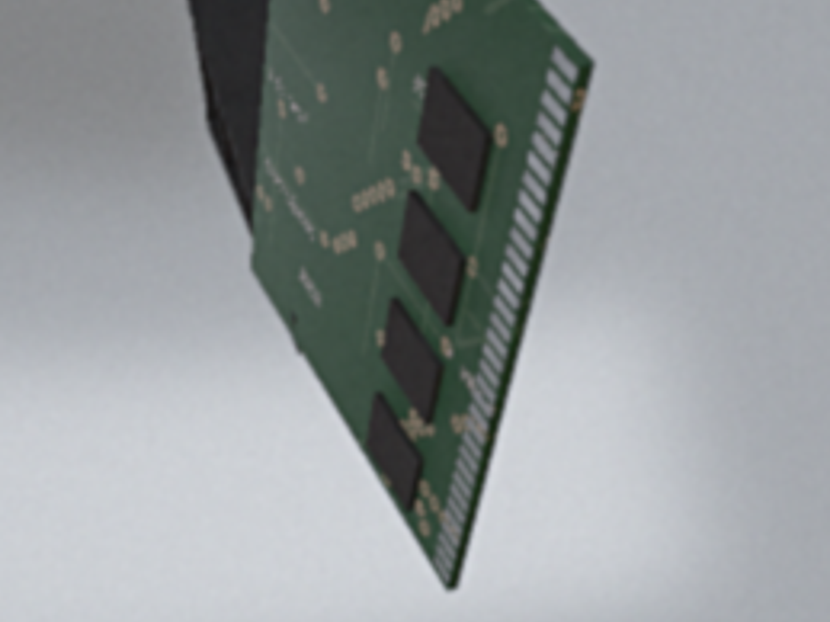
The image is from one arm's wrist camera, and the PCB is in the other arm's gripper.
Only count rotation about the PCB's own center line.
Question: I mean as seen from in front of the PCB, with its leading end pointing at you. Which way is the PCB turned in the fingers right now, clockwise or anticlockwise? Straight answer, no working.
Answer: clockwise
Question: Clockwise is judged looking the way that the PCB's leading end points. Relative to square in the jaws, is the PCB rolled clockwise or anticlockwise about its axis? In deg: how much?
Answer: anticlockwise, 11°
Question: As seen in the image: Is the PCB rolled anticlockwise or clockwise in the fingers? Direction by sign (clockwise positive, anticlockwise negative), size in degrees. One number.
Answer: 11
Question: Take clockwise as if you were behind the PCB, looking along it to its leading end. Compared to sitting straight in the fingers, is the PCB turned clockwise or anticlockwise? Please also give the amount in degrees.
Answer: anticlockwise, 11°
